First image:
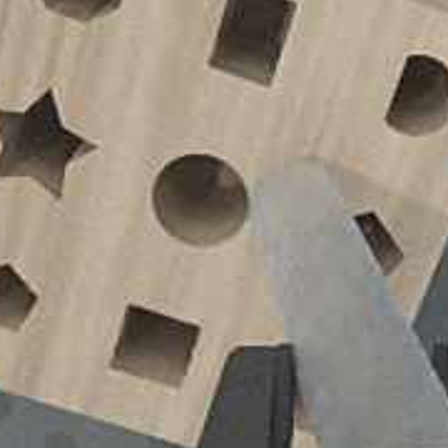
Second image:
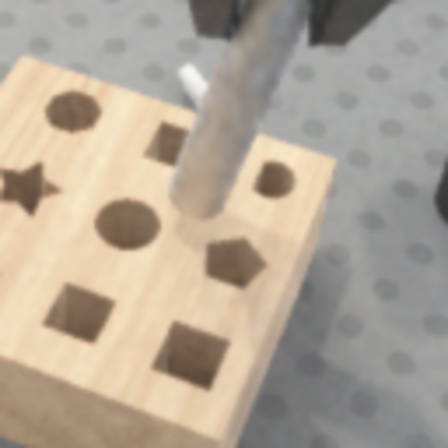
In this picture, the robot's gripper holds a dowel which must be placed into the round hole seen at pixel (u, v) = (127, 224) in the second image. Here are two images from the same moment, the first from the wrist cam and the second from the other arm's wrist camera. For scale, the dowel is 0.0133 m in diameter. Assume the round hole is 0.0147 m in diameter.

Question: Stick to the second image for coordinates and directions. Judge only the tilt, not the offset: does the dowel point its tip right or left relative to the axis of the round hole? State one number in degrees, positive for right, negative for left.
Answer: -10

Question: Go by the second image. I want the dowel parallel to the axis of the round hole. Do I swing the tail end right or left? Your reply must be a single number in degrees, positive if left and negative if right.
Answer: 10

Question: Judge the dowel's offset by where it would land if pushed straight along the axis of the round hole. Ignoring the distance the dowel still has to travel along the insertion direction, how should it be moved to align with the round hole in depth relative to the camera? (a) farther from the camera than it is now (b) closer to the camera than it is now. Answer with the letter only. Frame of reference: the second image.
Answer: b

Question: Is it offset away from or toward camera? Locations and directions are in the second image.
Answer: Away

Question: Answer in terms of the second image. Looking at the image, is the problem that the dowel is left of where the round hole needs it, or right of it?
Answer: It's right of it.

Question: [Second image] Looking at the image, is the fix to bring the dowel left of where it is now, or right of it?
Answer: The fix is to bring it left.

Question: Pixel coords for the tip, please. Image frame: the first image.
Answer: (294, 206)

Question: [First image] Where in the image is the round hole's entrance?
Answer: (200, 201)

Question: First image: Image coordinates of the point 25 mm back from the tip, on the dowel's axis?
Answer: (320, 269)

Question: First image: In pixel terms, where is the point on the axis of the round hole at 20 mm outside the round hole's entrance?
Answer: (182, 248)

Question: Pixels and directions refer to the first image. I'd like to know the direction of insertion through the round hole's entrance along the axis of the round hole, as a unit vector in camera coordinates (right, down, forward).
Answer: [0.00, -0.48, 0.88]

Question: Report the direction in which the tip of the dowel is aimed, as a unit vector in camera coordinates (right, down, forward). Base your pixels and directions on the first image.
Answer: [-0.18, -0.47, 0.87]

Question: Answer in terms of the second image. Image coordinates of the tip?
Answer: (197, 195)

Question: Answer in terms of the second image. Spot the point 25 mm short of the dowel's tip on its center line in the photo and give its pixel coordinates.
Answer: (228, 118)

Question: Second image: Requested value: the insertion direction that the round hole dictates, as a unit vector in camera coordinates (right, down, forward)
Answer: [-0.06, 0.68, 0.73]

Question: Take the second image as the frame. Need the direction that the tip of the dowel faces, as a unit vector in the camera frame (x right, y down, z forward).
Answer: [-0.23, 0.66, 0.72]

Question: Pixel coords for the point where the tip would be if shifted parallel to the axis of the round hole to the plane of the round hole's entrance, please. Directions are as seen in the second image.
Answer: (194, 220)

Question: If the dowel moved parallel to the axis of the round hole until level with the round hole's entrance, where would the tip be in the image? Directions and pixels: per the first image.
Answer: (297, 187)

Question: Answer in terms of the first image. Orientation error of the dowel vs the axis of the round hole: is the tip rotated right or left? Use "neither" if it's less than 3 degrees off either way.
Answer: Left

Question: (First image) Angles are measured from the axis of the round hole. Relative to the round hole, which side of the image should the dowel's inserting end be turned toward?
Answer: Right

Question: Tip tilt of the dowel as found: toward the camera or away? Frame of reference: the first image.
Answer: As found, the tip is tilted 3° away from the camera.

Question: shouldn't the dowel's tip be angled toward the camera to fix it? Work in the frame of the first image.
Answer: yes
